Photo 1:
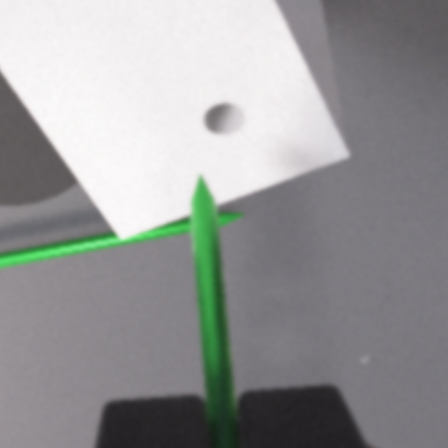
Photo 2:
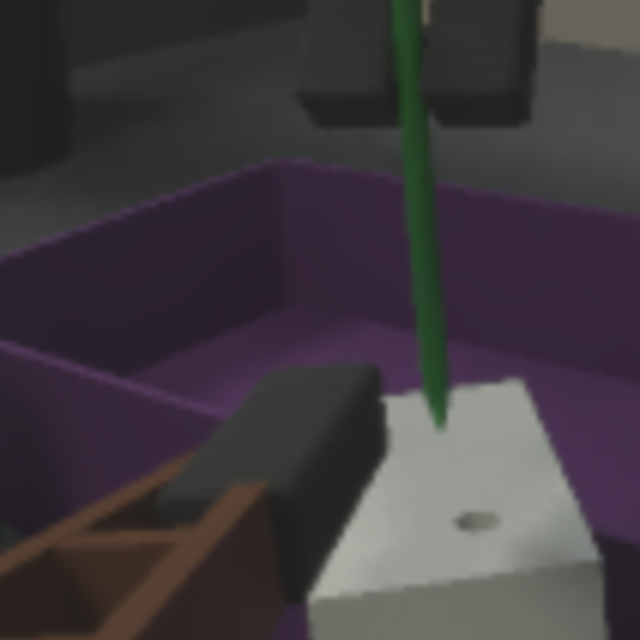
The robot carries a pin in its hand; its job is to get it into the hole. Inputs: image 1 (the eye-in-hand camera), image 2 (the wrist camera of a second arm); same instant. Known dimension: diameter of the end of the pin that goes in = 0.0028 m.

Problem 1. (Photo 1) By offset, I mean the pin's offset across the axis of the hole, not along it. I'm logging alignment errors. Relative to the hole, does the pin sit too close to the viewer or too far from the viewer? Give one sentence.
It sits too close to the viewer.
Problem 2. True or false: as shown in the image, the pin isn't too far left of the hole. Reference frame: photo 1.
False
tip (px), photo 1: (200, 174)
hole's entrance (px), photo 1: (224, 119)
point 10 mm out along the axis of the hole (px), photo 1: (230, 182)
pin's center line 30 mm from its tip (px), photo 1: (220, 399)
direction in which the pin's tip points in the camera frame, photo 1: [-0.06, -0.79, 0.61]
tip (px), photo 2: (441, 433)
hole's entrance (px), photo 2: (476, 521)
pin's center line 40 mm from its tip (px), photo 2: (409, 38)
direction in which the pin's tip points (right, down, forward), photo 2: [0.02, 0.93, 0.37]
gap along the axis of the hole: 0.0093 m
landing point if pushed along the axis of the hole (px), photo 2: (449, 516)
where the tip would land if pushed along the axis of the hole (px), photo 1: (195, 115)
